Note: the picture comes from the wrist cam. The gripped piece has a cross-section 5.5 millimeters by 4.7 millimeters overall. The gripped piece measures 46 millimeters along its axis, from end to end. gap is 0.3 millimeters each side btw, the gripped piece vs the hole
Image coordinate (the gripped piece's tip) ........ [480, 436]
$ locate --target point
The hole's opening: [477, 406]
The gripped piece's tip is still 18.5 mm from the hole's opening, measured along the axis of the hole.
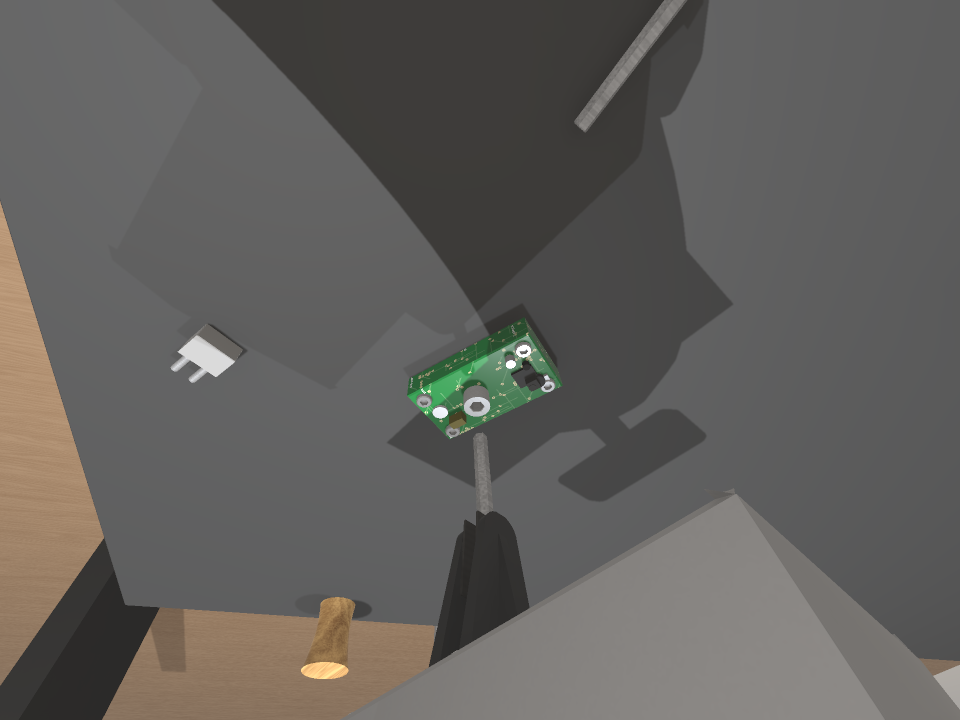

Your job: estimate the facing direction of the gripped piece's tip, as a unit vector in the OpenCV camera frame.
[-0.06, -0.56, 0.82]

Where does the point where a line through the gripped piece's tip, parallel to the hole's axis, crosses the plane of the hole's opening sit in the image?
[477, 404]

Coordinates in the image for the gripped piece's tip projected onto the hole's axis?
[479, 438]

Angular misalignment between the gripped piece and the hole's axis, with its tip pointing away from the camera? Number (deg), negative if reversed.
+2

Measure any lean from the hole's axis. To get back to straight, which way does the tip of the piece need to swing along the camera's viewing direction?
Toward the camera

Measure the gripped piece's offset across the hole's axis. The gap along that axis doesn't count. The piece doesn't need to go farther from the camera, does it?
Yes, it does.

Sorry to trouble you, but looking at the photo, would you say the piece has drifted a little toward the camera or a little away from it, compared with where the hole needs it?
toward
